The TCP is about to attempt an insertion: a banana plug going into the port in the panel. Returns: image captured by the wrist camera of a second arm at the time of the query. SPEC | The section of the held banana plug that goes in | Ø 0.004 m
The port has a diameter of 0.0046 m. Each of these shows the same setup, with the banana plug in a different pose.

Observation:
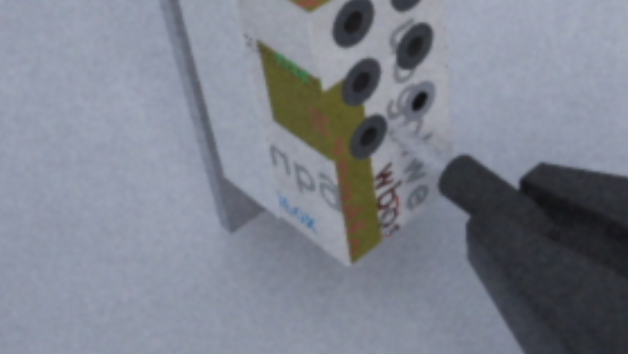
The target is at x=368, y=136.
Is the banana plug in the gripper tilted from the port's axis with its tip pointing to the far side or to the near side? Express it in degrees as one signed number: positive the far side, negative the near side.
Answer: +2
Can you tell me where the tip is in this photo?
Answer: x=396, y=131
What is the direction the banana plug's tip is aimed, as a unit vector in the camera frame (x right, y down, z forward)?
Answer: [-0.69, -0.52, 0.51]

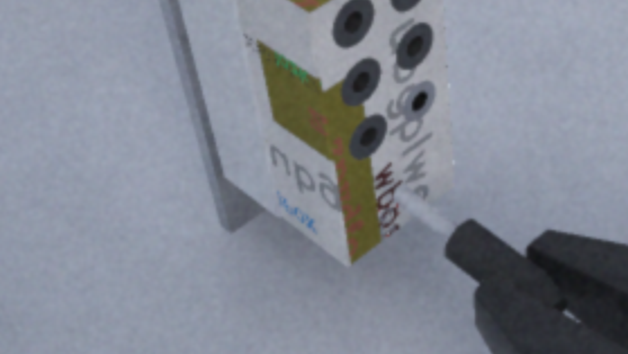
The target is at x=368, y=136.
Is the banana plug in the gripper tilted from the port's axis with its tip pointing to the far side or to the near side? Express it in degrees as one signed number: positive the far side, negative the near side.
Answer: -2
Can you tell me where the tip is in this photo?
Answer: x=398, y=192
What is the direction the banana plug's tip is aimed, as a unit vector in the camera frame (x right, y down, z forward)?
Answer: [-0.72, -0.54, 0.44]

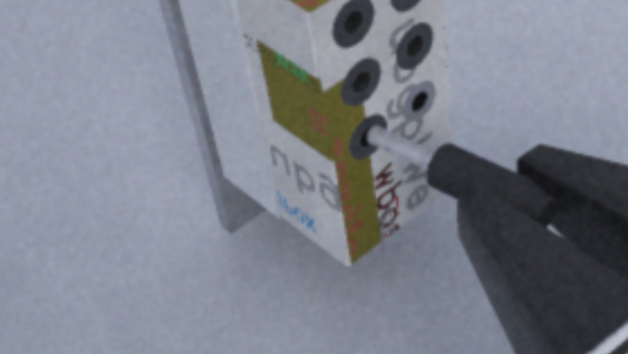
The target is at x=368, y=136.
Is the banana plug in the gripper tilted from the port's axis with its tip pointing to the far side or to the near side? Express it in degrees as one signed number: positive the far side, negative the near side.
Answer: -1
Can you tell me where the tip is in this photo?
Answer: x=371, y=133
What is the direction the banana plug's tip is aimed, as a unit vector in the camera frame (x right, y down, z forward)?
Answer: [-0.80, -0.39, 0.45]

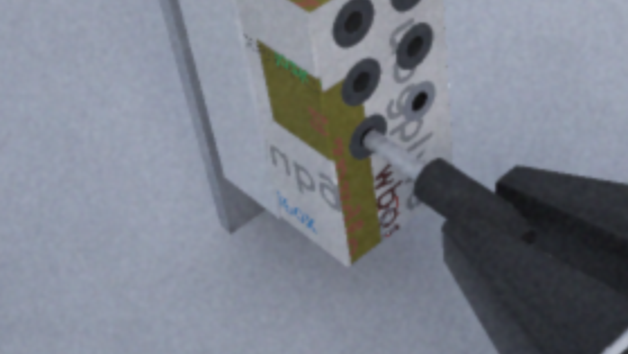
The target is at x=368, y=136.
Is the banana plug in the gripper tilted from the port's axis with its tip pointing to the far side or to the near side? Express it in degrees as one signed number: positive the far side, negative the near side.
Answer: 0
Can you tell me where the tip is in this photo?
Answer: x=368, y=137
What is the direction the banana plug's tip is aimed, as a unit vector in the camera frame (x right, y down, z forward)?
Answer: [-0.72, -0.50, 0.47]

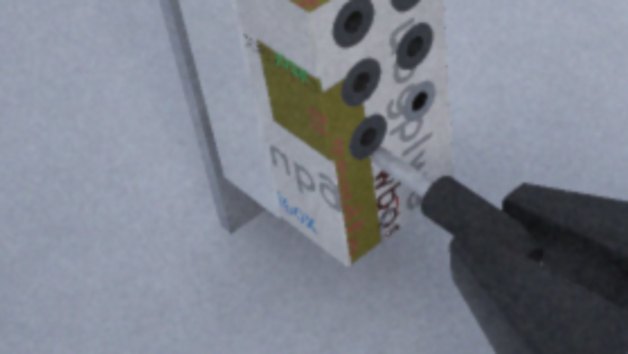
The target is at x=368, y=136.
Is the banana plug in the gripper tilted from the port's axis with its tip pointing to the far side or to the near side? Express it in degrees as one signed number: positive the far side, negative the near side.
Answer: 0
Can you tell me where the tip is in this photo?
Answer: x=376, y=154
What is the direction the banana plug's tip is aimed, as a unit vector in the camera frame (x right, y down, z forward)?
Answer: [-0.72, -0.50, 0.47]

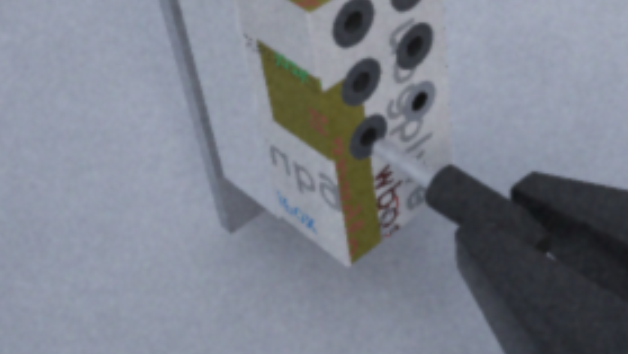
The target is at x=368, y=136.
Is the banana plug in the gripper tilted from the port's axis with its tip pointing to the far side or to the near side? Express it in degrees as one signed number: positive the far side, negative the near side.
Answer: 0
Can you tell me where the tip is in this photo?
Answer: x=377, y=145
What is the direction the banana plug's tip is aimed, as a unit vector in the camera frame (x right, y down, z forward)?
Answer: [-0.74, -0.48, 0.47]

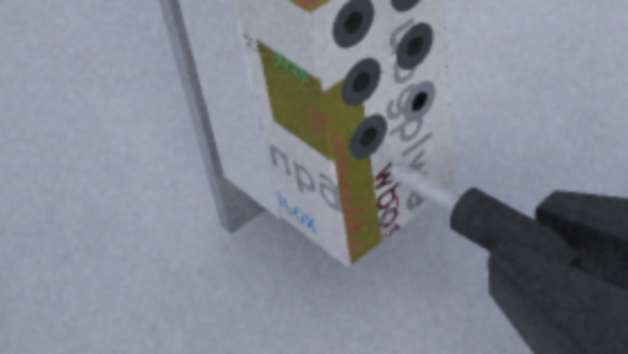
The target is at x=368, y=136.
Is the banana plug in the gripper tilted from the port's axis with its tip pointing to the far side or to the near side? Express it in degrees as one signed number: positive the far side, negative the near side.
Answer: -3
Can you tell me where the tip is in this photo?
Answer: x=394, y=169
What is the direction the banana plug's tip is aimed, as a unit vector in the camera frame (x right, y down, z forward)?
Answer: [-0.79, -0.45, 0.42]

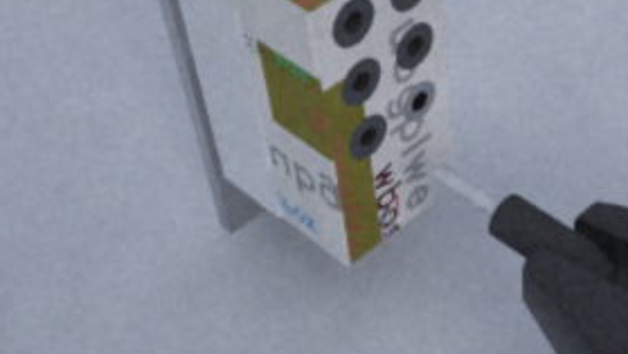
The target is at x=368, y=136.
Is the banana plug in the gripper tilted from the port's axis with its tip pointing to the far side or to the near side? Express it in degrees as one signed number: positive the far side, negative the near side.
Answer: -2
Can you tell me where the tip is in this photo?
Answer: x=437, y=170
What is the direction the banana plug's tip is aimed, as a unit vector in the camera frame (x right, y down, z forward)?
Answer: [-0.74, -0.50, 0.45]
